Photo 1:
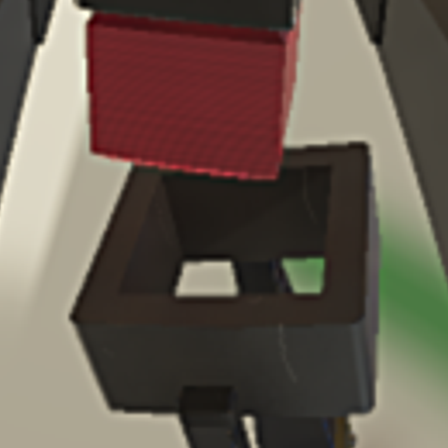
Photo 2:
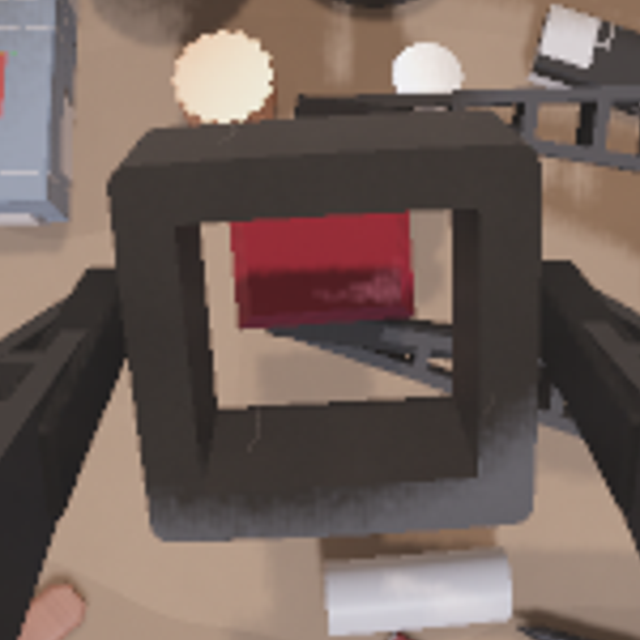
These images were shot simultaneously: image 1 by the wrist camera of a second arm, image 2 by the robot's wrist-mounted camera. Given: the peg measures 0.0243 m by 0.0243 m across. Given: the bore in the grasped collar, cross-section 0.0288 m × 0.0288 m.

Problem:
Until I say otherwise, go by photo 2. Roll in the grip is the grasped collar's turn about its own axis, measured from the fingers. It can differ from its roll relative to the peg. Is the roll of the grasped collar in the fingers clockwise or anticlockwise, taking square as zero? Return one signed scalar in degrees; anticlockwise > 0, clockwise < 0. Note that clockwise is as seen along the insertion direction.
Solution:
+2.4
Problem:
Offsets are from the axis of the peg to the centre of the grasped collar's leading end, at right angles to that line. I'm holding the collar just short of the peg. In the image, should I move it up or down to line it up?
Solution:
up
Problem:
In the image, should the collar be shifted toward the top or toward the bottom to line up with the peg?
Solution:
Toward the top
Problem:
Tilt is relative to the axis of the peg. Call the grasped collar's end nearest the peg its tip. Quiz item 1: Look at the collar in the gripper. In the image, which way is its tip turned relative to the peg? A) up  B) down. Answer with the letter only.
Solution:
A
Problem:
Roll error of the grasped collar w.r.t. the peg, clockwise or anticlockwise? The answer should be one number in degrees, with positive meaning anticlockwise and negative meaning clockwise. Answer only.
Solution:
-0.8
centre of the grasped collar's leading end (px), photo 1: (231, 227)
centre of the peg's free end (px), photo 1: (200, 127)
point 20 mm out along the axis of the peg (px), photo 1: (198, 233)
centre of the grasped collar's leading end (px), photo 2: (329, 289)
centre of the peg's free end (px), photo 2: (320, 235)
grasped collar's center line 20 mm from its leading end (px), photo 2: (334, 354)
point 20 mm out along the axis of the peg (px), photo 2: (325, 247)
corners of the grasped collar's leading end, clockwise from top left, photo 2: (138, 128), (500, 107), (501, 436), (174, 453)
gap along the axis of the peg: 18 mm
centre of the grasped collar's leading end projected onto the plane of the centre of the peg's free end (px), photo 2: (325, 273)
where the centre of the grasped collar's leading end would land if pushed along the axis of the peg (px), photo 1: (236, 132)
